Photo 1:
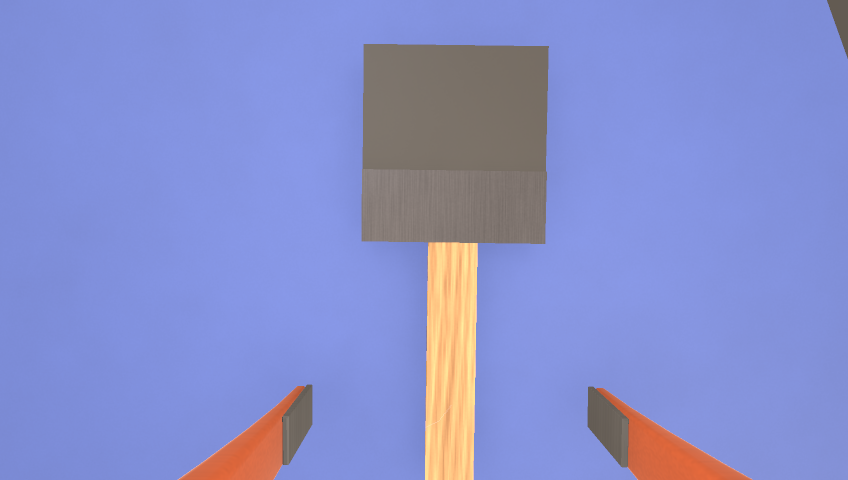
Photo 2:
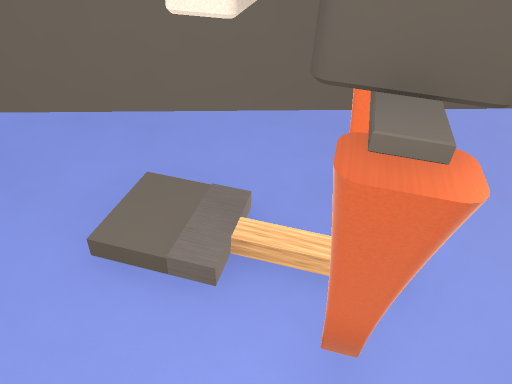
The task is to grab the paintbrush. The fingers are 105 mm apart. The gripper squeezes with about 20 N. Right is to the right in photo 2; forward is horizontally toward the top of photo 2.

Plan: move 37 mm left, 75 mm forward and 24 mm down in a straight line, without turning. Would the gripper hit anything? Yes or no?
Yes
